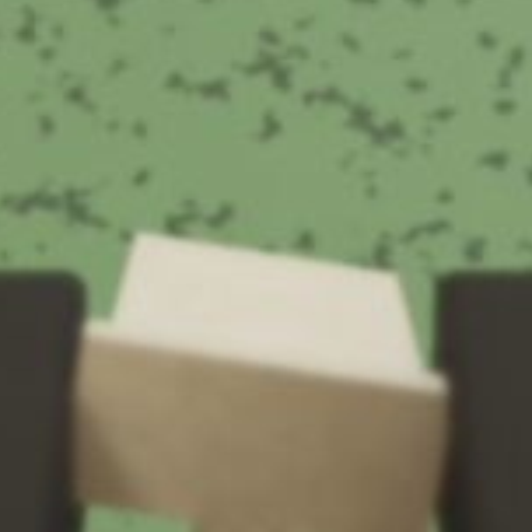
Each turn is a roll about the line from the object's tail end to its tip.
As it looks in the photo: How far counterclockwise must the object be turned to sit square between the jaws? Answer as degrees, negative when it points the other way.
9
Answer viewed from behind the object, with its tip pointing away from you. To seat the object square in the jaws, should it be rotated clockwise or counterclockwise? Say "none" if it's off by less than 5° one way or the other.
Counterclockwise
